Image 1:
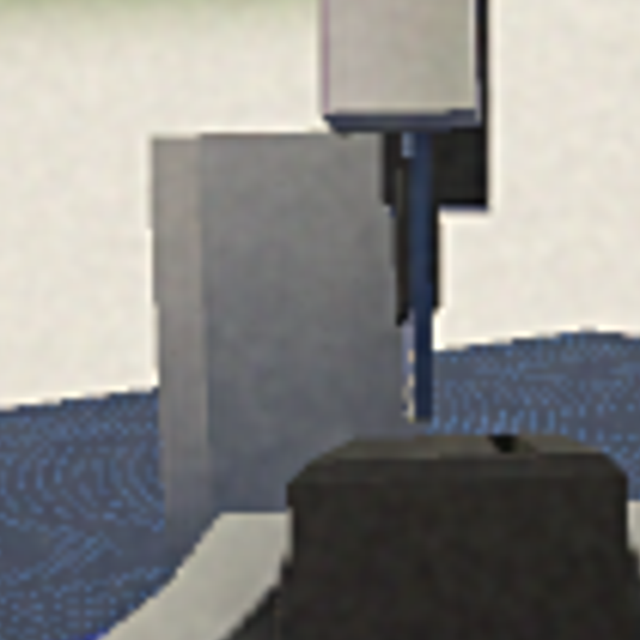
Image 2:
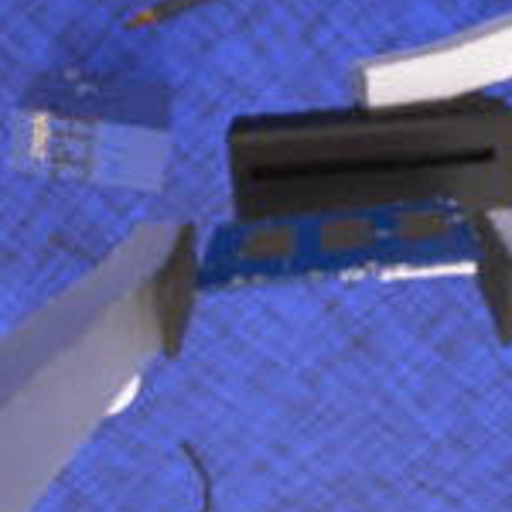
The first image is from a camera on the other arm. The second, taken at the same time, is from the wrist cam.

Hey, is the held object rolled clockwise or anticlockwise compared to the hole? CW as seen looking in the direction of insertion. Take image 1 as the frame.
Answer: Anticlockwise
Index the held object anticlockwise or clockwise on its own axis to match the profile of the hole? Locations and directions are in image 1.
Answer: Clockwise
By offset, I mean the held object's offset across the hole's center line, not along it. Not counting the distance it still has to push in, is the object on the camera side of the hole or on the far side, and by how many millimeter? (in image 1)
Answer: On the far side, 8.3 mm.
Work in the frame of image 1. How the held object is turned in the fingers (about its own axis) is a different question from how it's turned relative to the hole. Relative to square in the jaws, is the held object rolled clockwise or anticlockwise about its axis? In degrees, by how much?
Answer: 5 deg anticlockwise
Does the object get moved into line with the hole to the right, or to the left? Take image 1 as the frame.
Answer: right
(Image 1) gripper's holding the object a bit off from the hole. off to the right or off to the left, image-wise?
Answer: to the left
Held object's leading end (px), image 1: (416, 417)
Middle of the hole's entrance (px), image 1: (508, 441)
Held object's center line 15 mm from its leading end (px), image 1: (414, 269)
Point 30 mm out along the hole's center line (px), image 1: (498, 131)
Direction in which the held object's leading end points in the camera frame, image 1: [0.01, 1.00, -0.04]
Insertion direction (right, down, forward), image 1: [0.03, 1.00, -0.03]
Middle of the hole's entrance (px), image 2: (373, 164)
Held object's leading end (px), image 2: (335, 213)
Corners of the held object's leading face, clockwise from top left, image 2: (218, 223), (451, 194), (452, 202), (219, 230)
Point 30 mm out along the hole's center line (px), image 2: (384, 213)
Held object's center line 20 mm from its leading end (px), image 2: (336, 248)
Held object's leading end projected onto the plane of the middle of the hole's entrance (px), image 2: (334, 209)
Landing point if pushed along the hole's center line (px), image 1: (417, 441)
